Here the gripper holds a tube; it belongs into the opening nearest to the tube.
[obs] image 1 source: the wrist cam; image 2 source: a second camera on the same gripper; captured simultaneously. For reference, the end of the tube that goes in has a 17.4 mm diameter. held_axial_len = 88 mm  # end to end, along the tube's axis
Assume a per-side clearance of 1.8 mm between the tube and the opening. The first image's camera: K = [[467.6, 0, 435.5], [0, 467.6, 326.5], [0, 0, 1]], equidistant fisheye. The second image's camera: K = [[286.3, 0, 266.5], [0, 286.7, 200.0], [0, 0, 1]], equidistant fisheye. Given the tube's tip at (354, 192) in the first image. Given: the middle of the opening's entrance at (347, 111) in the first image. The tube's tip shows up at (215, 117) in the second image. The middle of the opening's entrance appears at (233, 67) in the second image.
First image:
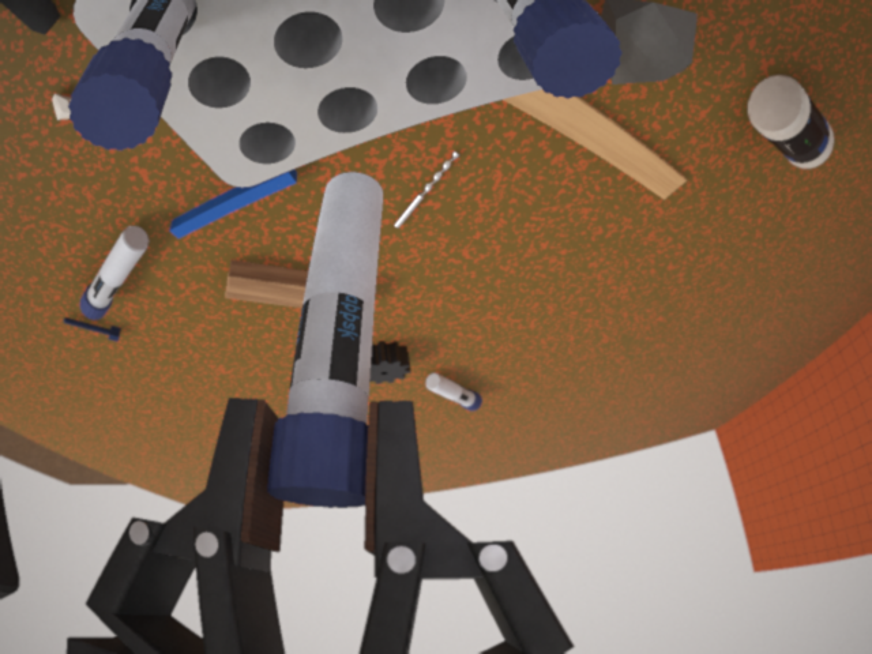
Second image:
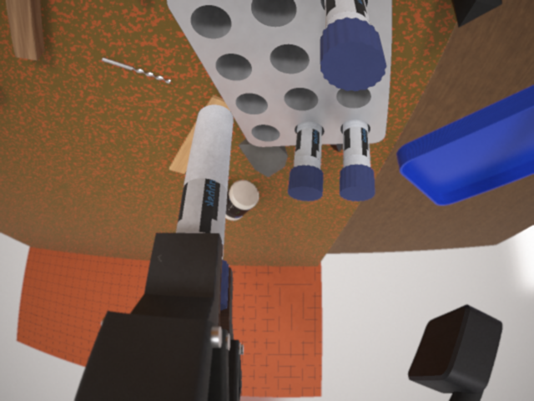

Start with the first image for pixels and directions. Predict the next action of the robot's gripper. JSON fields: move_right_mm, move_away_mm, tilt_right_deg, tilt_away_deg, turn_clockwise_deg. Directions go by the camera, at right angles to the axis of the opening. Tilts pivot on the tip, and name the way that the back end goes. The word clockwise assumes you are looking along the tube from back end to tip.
{"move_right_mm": 0.4, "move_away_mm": -1.5, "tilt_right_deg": 10, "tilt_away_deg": 7, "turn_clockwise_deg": 0}
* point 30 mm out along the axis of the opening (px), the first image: (353, 170)
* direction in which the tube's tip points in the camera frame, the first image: [-0.01, -0.85, 0.53]
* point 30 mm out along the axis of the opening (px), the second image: (222, 106)
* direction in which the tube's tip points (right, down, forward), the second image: [-0.01, -0.85, 0.53]
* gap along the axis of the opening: 37.7 mm
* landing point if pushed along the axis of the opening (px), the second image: (230, 66)
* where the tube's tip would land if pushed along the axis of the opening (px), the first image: (346, 114)
